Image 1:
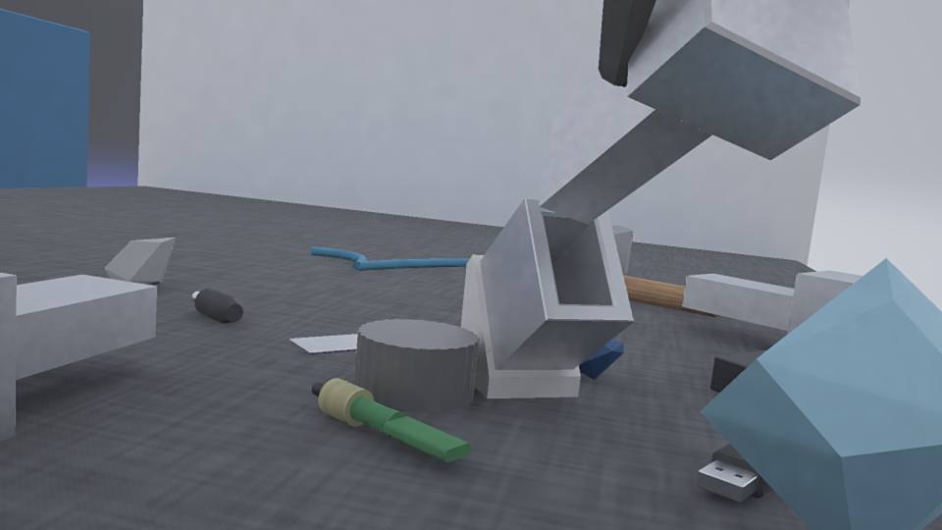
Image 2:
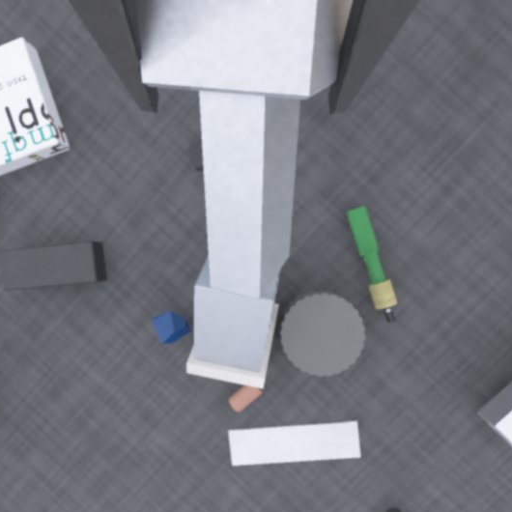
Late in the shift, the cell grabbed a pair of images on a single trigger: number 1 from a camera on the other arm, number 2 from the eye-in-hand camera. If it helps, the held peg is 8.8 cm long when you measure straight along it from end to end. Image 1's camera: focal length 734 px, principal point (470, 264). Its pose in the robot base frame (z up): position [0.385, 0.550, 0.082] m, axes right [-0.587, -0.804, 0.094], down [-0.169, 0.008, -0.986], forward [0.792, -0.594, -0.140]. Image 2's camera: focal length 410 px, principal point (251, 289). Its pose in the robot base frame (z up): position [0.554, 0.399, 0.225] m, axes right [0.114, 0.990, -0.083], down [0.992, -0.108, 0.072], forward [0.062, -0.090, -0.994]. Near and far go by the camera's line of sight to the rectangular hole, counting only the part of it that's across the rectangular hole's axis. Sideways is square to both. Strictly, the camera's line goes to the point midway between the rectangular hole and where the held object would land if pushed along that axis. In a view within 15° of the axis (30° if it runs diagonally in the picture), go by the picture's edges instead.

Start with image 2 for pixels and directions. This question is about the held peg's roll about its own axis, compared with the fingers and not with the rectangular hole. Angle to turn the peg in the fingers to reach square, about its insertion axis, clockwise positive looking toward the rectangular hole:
-23.5°
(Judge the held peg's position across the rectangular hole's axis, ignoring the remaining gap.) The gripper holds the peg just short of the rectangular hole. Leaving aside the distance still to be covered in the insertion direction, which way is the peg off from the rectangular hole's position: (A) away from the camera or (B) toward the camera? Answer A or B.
B
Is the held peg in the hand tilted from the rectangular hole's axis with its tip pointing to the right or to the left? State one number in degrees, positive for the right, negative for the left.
+5.4
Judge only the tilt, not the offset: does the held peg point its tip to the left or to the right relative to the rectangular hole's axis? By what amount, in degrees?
5.4° right
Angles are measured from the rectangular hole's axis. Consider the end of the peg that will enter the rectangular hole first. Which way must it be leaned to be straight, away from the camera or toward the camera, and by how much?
Away from the camera, 6.7°
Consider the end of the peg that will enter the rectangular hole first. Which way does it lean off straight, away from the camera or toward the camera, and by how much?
Toward the camera, 6.7°
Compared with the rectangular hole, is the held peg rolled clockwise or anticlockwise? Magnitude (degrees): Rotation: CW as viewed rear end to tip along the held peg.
12.8° clockwise
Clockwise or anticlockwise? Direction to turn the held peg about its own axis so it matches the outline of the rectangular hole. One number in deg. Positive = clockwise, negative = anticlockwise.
-12.8
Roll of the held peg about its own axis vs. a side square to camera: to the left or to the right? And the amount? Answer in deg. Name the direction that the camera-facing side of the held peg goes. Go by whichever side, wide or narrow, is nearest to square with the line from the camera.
22.1° left
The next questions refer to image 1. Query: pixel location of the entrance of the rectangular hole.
(578, 258)
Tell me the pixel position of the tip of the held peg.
(566, 175)
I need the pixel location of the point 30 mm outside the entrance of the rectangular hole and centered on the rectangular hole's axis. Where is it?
(624, 209)
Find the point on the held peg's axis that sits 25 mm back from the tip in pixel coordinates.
(612, 135)
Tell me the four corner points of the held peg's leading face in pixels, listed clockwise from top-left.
(547, 129), (590, 146), (585, 222), (540, 206)
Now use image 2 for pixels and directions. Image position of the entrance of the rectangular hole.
(244, 259)
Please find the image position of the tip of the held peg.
(252, 272)
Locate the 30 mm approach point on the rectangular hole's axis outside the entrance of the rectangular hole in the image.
(251, 195)
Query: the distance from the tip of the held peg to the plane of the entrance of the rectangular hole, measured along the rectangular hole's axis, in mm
13
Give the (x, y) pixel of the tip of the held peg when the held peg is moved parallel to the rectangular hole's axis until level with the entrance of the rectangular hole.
(248, 298)
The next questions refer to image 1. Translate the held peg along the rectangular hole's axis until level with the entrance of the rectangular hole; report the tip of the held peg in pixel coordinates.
(549, 196)
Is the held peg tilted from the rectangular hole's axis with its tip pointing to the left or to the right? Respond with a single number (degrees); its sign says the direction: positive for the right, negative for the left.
-8.6
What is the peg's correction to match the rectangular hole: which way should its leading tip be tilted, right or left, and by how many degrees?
Right, 8.6 degrees
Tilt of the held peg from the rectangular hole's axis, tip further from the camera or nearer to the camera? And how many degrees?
0.1° further
